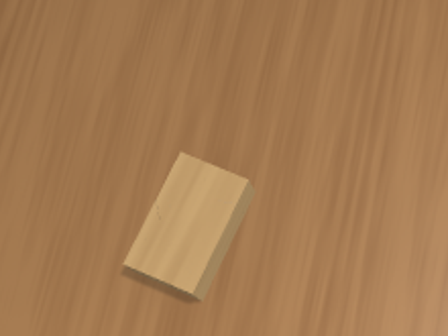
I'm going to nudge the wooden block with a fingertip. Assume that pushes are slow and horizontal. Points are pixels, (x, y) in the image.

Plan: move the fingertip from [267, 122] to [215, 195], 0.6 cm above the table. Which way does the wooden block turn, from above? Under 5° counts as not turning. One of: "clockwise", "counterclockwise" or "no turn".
no turn
